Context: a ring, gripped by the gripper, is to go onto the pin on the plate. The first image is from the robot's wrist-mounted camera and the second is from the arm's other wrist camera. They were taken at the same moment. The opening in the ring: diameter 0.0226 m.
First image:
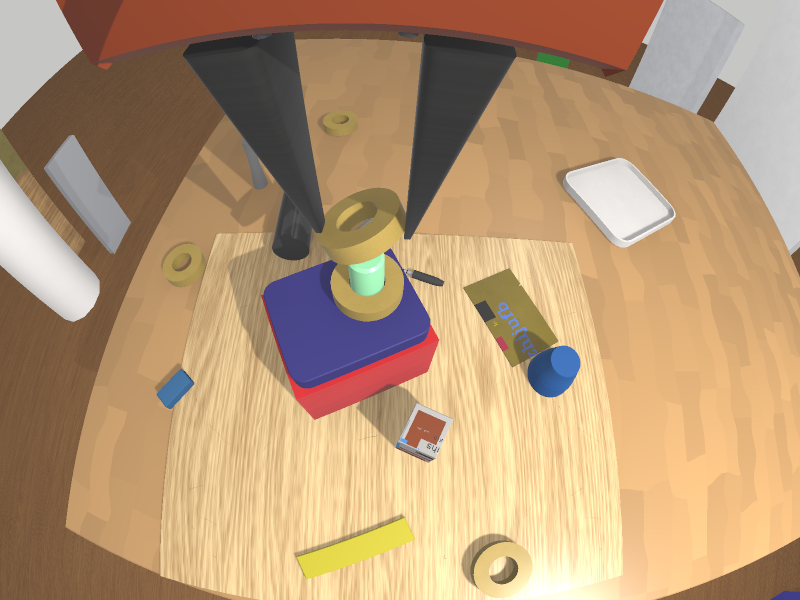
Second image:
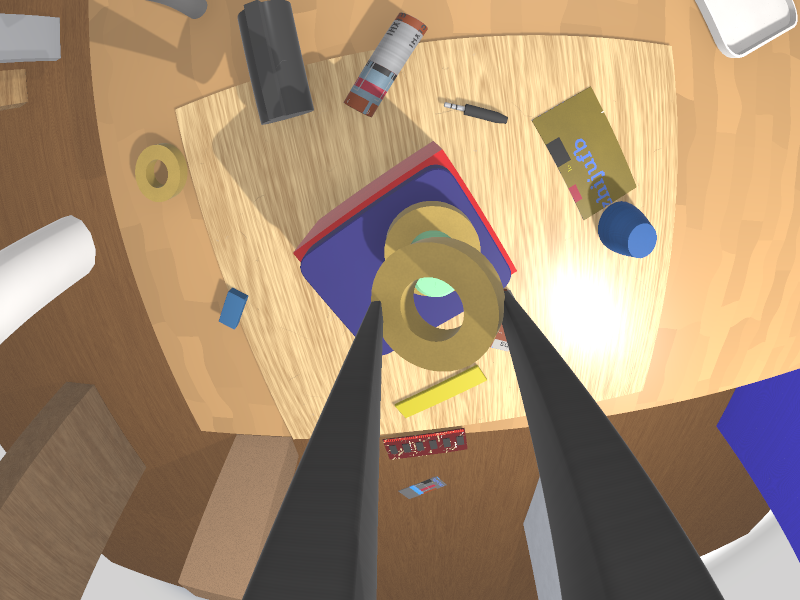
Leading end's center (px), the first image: (365,232)
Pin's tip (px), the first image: (365,255)
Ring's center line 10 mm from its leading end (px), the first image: (357,218)
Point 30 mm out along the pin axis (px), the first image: (364,220)
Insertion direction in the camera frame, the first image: [-0.05, 0.48, 0.88]
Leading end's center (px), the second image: (442,299)
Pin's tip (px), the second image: (436,275)
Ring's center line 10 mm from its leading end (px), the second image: (432,309)
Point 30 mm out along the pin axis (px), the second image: (443,312)
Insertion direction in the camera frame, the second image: [0.02, -0.47, 0.89]
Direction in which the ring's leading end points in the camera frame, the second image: [0.43, -0.30, 0.85]
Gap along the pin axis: 21 mm
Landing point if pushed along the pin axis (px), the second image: (438,275)
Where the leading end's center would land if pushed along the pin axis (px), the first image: (366,256)
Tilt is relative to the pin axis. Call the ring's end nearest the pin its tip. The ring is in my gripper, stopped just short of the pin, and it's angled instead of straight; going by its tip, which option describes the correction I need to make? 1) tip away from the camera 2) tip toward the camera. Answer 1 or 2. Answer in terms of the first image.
1
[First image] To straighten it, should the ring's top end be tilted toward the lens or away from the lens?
Toward the lens, 14 degrees.
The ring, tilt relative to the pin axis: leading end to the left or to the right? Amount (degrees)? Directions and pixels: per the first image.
22 degrees right
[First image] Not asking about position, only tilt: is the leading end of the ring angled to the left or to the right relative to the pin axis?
Right
